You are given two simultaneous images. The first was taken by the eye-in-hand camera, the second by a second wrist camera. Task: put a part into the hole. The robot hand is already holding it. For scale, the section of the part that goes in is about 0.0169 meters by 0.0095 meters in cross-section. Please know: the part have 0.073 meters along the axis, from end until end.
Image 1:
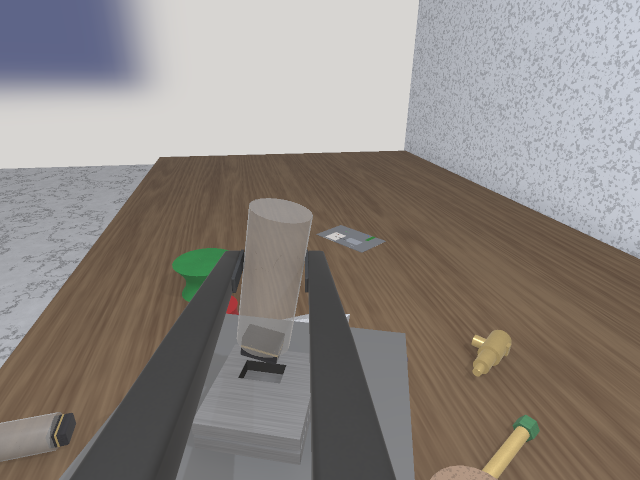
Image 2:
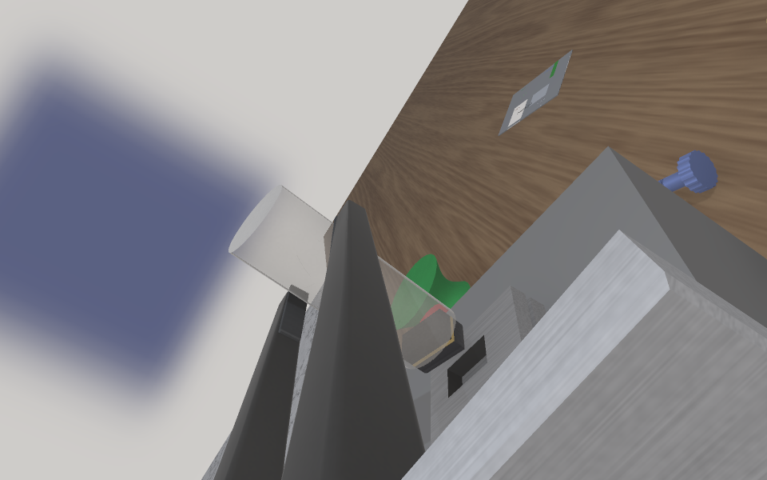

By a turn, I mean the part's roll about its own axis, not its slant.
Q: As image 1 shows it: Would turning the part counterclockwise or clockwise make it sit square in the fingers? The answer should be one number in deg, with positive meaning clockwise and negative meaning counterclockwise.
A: -14.0

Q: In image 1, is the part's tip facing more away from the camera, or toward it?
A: Away

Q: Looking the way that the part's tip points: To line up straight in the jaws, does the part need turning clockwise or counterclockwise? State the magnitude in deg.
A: 14.0° counterclockwise
